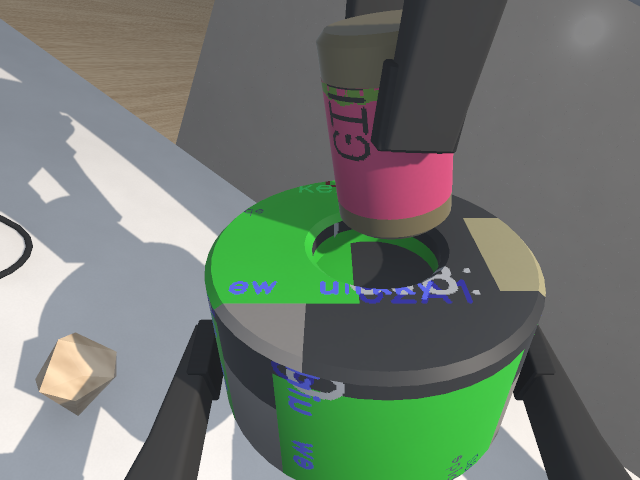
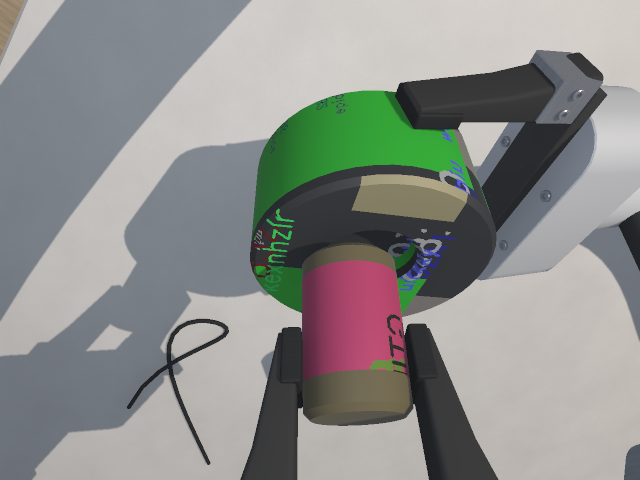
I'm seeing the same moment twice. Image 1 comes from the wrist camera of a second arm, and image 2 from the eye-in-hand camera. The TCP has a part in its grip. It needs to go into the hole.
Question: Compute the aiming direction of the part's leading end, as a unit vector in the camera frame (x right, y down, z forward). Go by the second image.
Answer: [-0.04, -0.86, 0.50]

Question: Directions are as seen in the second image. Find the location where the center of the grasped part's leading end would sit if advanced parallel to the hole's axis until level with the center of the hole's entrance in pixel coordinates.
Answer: x=347, y=252

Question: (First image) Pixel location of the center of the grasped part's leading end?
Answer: x=394, y=211

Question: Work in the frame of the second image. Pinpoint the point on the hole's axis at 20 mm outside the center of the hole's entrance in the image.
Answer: x=375, y=313

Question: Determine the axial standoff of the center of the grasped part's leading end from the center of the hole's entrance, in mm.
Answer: 4.3 mm

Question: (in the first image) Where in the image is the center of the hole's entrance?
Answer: x=376, y=243

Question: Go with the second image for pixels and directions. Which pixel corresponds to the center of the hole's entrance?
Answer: x=369, y=264

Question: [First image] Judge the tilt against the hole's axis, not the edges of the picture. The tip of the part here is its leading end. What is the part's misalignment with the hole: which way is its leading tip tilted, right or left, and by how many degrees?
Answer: Right, 7 degrees

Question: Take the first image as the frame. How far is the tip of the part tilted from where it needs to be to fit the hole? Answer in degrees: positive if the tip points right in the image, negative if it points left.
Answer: +7°

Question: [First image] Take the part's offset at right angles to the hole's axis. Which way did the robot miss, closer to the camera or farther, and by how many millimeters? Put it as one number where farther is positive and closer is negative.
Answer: +10.7 mm

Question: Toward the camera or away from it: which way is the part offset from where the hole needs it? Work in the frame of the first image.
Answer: Away

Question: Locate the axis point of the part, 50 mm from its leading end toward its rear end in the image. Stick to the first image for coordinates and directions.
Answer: x=384, y=22

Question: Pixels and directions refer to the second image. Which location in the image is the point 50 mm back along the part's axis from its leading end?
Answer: x=358, y=418

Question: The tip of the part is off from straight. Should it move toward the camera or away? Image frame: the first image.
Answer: toward

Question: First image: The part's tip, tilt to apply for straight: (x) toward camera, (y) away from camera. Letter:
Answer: x

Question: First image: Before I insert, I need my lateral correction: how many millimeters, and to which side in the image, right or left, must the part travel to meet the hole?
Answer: 4.4 mm, left

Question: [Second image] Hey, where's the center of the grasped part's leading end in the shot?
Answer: x=347, y=262

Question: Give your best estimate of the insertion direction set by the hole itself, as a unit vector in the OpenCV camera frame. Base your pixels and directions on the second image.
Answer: [-0.04, -0.79, 0.61]

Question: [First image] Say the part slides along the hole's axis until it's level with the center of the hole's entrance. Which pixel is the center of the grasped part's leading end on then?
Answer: x=393, y=224

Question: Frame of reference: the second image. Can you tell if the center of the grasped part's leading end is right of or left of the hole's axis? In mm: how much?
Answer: Left, 7.5 mm

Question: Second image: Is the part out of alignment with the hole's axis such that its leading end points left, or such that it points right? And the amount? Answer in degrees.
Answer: Right, 1°
